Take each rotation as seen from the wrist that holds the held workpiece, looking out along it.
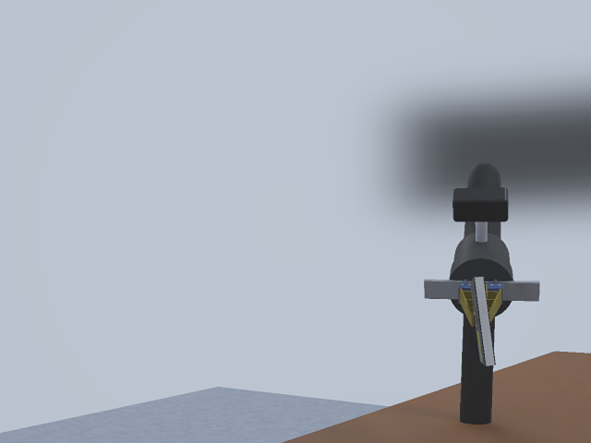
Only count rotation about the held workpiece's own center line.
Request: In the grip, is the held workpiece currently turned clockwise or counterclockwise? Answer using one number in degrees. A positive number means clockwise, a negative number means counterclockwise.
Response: 7

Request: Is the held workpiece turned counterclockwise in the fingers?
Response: no
